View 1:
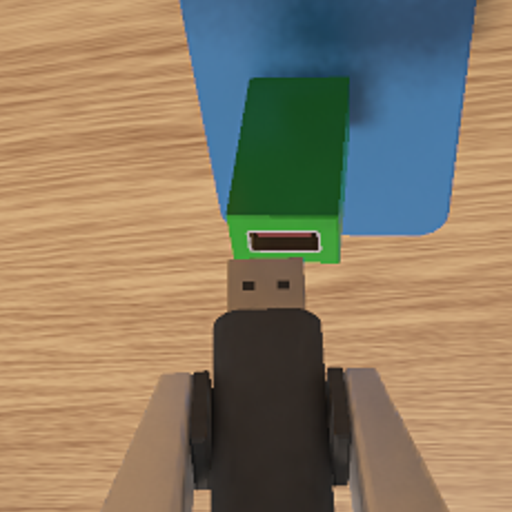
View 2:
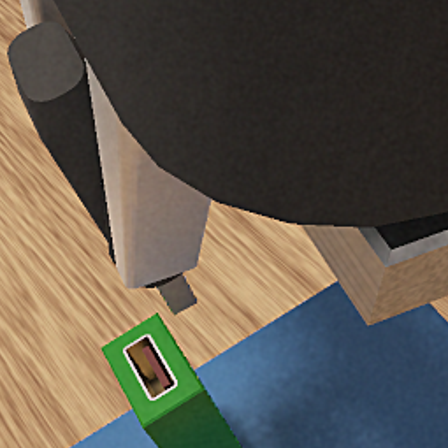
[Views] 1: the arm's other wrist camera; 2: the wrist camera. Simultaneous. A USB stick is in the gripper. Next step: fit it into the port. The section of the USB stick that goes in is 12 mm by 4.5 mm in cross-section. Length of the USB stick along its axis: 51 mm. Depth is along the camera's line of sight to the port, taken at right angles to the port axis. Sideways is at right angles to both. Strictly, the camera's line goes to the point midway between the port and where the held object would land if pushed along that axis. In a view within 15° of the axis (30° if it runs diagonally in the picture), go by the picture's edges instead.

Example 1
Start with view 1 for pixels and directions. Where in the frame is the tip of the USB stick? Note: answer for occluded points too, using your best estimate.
(265, 266)

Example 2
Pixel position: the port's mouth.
(284, 241)

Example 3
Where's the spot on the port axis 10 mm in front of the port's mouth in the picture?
(278, 284)

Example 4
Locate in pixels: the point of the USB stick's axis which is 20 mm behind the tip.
(268, 370)

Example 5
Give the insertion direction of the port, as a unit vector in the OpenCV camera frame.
[0.10, -0.85, 0.51]

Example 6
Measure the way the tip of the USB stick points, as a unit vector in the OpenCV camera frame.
[-0.02, -0.85, 0.52]

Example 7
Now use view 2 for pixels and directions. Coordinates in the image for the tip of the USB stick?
(171, 281)

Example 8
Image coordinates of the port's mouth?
(149, 366)

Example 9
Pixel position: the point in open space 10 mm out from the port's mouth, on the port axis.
(128, 337)

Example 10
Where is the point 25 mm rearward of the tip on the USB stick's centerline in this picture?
(121, 194)

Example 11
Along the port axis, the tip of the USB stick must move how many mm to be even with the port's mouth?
15 mm

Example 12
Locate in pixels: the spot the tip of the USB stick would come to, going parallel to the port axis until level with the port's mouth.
(200, 331)

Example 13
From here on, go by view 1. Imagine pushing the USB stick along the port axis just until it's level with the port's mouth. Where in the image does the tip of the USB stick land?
(274, 197)

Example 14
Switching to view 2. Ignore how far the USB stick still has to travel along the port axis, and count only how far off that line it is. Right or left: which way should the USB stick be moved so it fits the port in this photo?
left

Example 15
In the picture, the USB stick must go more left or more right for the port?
More left

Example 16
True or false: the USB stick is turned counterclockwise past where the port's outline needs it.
False

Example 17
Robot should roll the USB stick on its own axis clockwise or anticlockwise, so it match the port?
anticlockwise

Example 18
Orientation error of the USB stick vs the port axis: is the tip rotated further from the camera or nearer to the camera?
further

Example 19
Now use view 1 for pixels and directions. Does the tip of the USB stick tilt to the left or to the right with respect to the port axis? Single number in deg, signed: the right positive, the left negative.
-7

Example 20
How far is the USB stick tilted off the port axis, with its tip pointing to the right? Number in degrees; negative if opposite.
-7
